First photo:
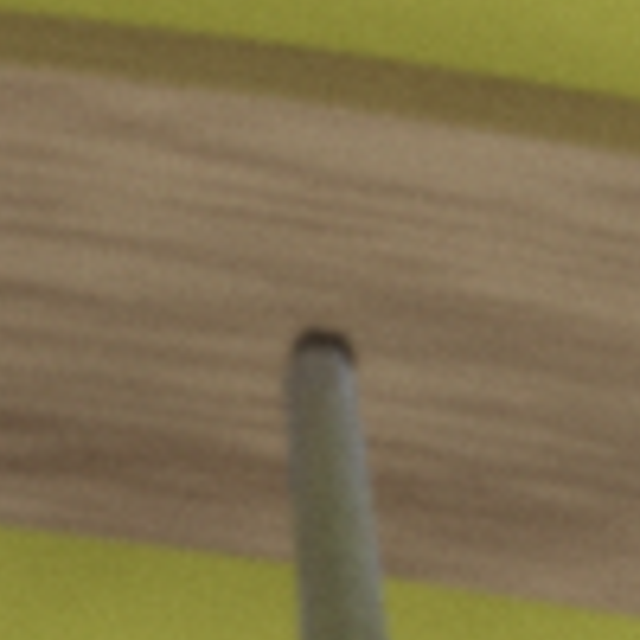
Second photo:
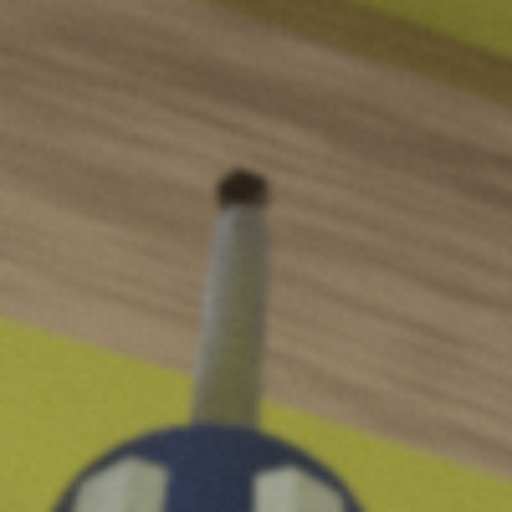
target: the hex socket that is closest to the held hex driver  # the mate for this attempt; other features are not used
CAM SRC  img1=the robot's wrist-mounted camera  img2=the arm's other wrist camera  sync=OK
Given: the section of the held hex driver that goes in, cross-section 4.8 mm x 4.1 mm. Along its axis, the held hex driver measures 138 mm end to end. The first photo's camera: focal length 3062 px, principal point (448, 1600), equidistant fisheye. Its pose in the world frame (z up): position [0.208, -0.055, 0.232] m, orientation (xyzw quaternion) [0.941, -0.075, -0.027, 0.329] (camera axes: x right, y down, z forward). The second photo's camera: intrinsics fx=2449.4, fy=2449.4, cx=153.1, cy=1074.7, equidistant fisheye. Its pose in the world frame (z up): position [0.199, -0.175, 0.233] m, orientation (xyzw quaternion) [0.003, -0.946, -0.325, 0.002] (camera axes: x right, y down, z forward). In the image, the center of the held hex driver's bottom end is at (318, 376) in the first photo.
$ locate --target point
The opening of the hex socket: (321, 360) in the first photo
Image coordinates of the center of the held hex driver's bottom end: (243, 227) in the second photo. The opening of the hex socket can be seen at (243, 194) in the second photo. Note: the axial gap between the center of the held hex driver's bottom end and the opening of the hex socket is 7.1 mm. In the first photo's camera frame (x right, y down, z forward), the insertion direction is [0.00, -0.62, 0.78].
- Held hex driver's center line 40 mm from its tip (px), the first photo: (339, 596)
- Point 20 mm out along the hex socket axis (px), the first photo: (309, 443)
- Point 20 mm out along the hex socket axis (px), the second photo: (251, 267)
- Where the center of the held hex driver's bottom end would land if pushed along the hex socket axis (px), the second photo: (240, 203)
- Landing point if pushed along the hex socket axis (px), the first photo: (322, 349)
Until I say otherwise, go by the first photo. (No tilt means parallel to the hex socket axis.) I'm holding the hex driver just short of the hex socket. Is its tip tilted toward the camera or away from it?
Toward the camera.
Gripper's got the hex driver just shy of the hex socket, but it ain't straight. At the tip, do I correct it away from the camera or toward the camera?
Away
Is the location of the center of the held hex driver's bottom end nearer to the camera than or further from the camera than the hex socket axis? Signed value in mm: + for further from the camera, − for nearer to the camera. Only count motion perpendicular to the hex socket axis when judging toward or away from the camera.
-0.8
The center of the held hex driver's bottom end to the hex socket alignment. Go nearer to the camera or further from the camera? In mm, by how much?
Further, 0.8 mm
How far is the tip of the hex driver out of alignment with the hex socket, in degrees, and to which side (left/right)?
4 degrees, left
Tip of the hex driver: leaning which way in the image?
Left
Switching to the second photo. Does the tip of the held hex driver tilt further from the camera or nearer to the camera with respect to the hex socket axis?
Further
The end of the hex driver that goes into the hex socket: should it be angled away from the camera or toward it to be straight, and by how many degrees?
Toward the camera, 3°
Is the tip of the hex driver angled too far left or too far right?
Too far right
